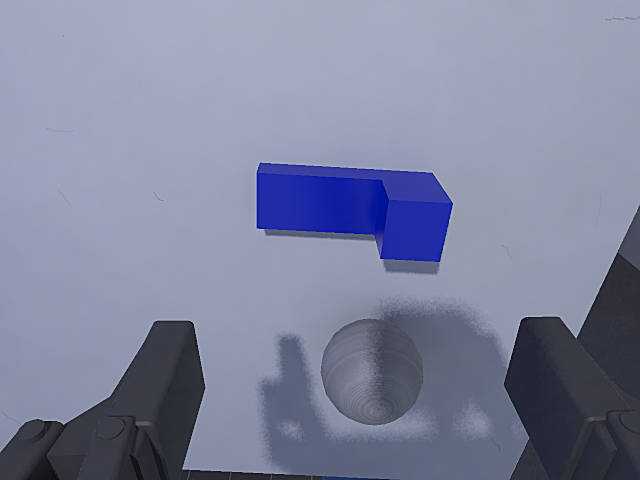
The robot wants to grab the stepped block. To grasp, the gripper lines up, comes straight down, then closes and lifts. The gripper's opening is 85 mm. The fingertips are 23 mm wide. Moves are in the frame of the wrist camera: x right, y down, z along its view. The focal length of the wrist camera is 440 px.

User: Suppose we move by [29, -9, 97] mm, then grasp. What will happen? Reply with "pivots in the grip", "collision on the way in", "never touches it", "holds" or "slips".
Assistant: never touches it
